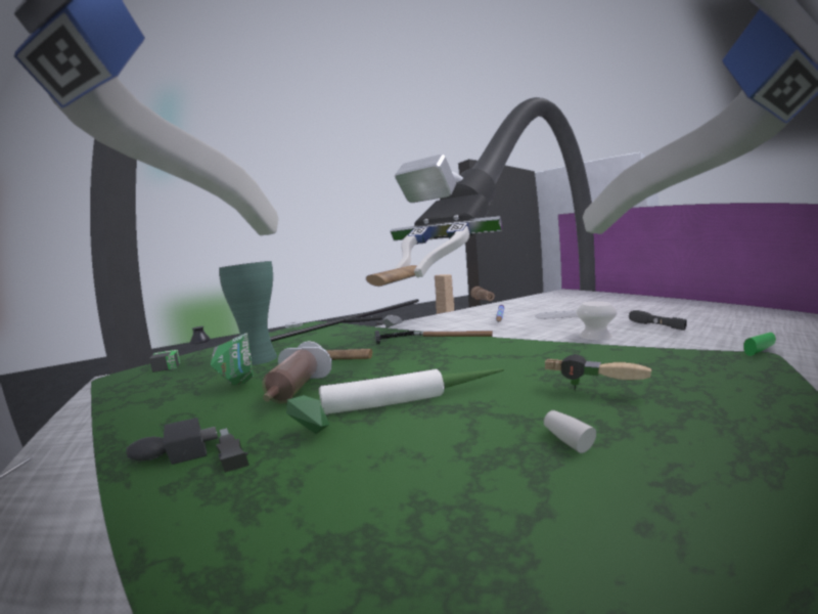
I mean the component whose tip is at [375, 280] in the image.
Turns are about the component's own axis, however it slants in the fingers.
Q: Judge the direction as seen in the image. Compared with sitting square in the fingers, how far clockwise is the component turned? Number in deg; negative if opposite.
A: +16
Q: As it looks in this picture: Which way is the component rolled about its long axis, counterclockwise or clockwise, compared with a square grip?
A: clockwise
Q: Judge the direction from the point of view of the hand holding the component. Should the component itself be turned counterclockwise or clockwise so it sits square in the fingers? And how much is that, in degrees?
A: 16° clockwise
